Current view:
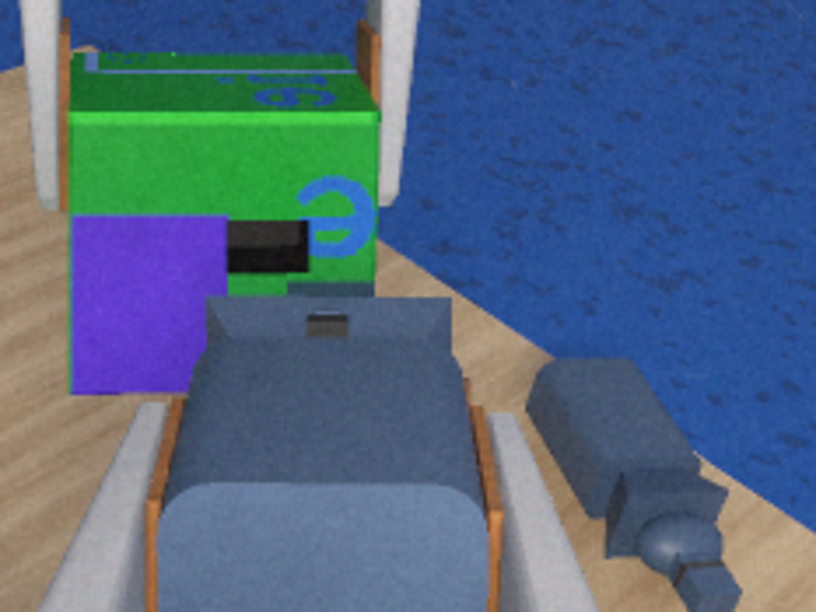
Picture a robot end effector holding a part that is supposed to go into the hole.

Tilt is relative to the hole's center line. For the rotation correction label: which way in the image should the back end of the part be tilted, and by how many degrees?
Right, 7.2°

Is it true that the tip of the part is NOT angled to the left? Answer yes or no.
yes

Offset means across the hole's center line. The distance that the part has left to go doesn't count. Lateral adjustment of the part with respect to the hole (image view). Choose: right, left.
Left

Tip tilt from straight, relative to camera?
3.0° away from the camera.

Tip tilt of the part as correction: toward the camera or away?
As correction, the tip should be tilted 3.0° toward the camera.

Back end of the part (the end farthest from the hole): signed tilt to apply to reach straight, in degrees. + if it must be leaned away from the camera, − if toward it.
3.0°

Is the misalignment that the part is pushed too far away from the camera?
Yes

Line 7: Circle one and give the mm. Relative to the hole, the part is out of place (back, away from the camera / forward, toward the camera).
Back, away from the camera, 2.2 mm

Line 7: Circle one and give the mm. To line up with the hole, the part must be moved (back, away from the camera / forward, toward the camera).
Forward, toward the camera, 2.2 mm
